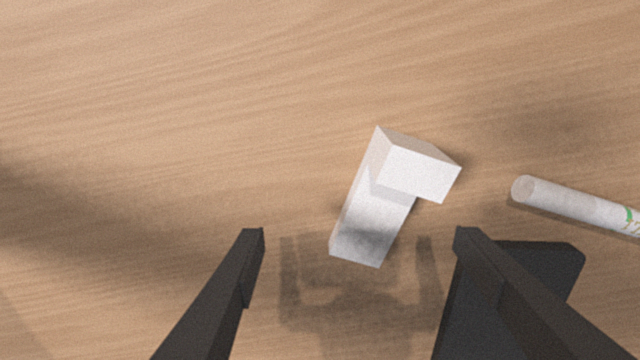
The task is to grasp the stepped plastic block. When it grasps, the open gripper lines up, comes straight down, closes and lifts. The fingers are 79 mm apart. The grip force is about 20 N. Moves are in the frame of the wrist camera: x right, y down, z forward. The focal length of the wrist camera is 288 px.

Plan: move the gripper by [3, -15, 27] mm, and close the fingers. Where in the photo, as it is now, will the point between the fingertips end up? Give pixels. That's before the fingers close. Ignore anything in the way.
[358, 198]

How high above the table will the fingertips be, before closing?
27 mm

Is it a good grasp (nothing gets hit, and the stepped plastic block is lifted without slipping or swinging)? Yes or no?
No
